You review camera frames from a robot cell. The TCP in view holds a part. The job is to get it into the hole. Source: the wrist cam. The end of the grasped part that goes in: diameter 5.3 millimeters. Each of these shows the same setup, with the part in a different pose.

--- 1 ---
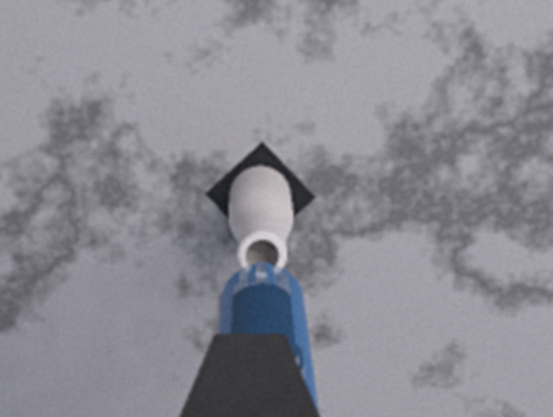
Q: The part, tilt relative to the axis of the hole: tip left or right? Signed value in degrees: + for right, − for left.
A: 0

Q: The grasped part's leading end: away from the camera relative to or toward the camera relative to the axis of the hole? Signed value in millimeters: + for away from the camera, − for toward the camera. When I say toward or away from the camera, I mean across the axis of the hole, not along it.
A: 0

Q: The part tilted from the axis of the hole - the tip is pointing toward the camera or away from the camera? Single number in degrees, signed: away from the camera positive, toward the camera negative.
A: 0

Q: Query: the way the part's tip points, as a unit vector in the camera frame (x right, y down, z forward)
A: [0.00, -0.32, 0.95]

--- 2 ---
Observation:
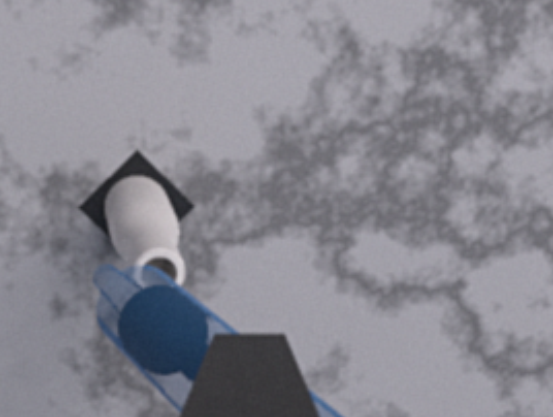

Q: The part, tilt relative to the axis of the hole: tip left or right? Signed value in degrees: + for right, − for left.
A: -15

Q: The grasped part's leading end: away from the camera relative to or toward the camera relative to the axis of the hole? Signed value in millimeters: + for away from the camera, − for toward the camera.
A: -2

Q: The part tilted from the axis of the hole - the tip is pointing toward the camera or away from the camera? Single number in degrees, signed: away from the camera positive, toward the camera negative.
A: -4

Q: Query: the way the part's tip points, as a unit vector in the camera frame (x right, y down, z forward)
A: [-0.44, -0.30, 0.84]

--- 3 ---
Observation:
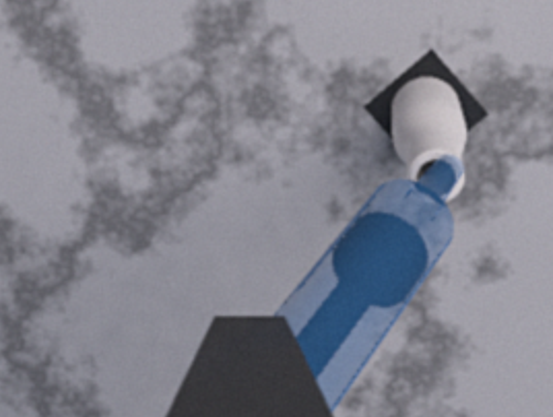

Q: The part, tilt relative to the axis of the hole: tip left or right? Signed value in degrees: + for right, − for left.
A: 28

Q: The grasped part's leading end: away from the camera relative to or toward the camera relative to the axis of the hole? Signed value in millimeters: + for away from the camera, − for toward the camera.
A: -2

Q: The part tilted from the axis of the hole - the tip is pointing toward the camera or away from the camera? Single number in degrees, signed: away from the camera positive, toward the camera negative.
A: -12

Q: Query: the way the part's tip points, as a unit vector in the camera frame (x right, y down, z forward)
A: [0.50, -0.57, 0.65]

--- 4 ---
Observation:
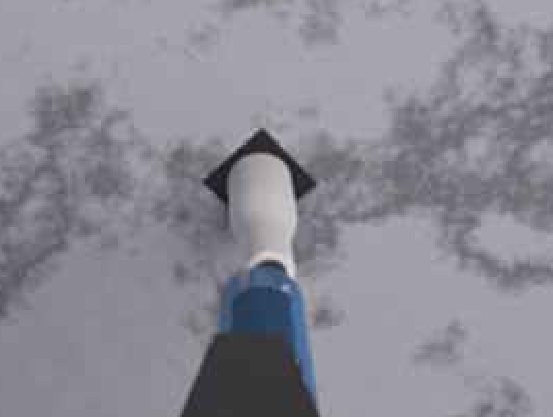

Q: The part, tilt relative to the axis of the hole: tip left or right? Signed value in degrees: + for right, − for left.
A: 1

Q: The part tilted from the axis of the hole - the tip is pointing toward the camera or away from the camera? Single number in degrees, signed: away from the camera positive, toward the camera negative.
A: 8

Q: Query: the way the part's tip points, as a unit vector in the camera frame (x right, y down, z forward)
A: [0.00, -0.31, 0.95]
